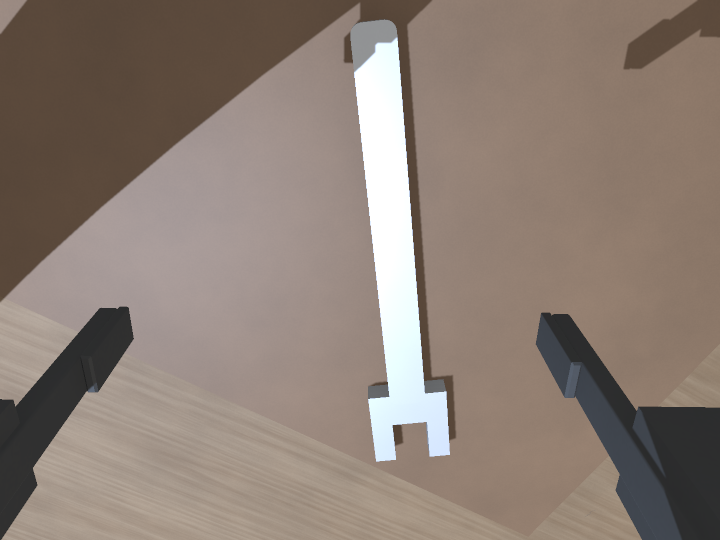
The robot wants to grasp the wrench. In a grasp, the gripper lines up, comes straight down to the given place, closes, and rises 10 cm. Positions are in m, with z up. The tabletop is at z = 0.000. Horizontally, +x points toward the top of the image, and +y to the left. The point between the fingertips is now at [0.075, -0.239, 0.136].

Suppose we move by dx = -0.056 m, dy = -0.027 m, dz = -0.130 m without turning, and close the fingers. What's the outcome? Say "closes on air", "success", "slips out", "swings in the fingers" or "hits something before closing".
success
